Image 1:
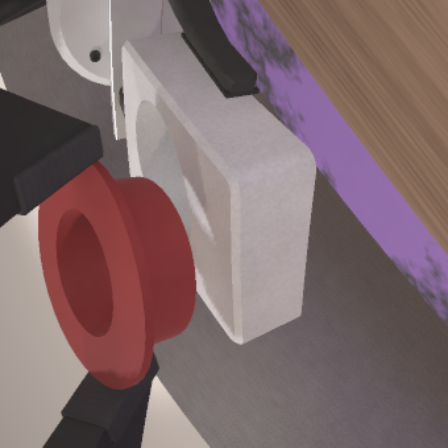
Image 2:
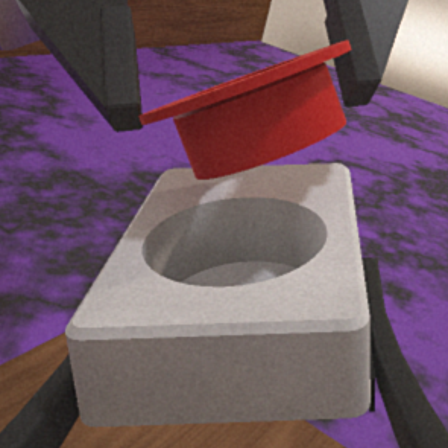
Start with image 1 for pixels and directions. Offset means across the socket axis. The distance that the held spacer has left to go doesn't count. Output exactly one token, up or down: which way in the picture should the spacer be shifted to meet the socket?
up
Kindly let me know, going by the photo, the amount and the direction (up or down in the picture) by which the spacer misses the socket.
Down, 17 mm
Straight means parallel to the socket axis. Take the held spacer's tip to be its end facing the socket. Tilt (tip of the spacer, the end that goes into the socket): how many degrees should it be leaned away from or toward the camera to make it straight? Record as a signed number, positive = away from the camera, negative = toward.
-19°
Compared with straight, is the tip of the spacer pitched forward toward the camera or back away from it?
The tip is pitched back away from the camera.
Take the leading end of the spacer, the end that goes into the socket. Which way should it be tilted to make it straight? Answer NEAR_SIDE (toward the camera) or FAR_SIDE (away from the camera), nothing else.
NEAR_SIDE
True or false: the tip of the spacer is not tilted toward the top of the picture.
True
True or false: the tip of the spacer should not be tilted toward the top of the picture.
False
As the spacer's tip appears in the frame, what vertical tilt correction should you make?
Tip tilted up
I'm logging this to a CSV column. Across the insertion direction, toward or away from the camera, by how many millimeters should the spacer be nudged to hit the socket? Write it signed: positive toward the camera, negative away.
-9
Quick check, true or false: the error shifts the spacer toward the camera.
True
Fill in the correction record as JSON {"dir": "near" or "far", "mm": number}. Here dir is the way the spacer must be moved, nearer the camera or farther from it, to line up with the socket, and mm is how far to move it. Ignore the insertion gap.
{"dir": "far", "mm": 9}
